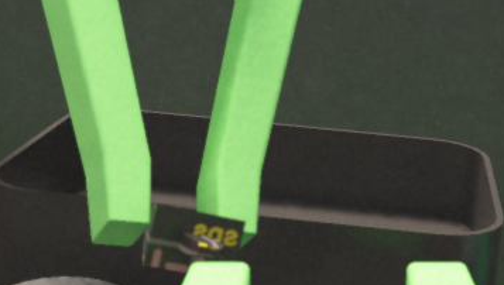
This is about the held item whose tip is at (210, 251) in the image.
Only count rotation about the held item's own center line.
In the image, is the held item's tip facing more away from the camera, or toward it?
toward
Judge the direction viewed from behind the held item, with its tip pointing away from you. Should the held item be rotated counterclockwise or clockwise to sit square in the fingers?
clockwise
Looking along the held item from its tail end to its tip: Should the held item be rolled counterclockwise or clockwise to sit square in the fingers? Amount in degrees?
5° clockwise
